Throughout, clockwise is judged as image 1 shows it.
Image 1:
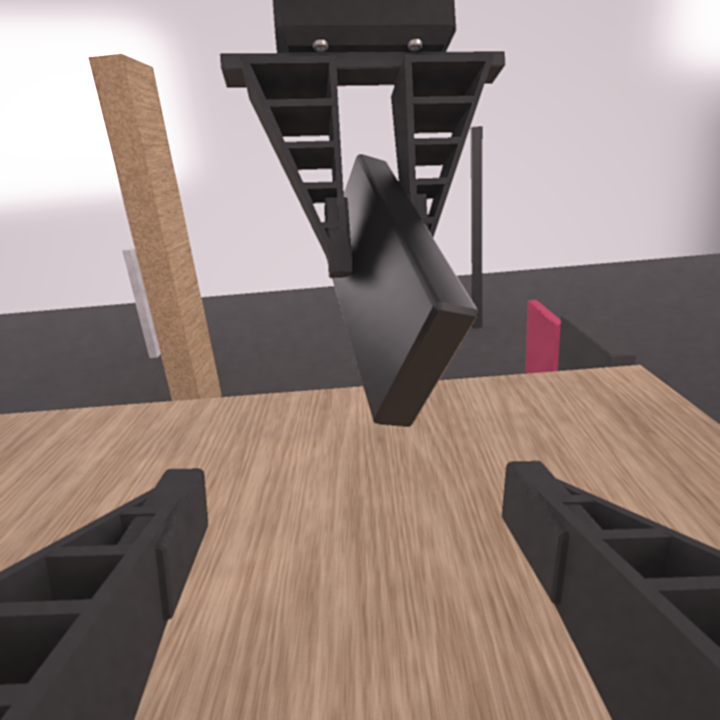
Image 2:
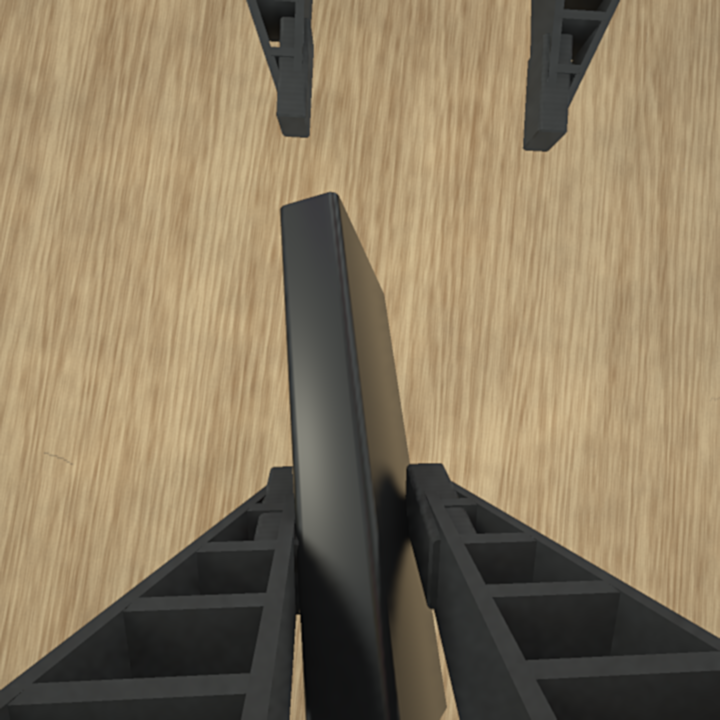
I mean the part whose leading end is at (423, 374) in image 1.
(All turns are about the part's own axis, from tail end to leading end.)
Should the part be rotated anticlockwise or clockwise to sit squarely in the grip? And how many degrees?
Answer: Anticlockwise, 19°
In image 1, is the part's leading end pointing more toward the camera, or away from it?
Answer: Toward
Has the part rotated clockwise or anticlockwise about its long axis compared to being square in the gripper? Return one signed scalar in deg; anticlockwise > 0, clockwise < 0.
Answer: -19
